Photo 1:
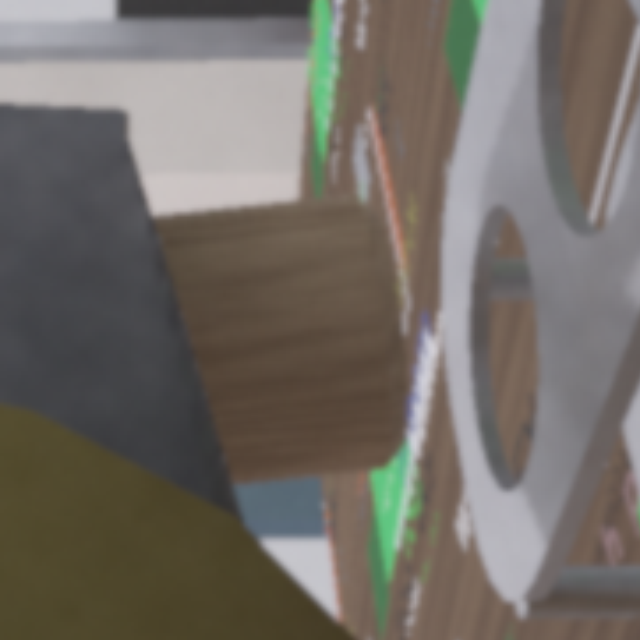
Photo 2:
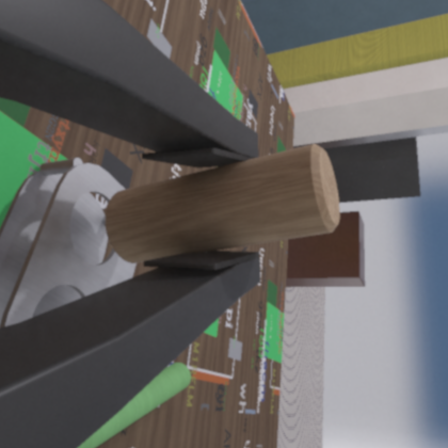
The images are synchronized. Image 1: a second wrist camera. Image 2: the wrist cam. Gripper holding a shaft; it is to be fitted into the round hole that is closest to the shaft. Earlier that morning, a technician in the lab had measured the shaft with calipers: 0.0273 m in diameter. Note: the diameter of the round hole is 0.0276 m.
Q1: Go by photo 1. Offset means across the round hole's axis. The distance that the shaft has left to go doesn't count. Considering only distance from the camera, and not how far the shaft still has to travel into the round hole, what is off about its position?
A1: It is too far from the camera

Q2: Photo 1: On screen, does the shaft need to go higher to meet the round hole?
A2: No

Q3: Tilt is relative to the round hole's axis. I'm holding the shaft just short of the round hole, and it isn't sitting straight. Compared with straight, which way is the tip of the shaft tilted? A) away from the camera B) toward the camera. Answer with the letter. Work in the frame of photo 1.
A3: B

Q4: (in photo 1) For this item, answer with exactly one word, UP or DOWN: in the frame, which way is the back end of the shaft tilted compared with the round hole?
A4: DOWN
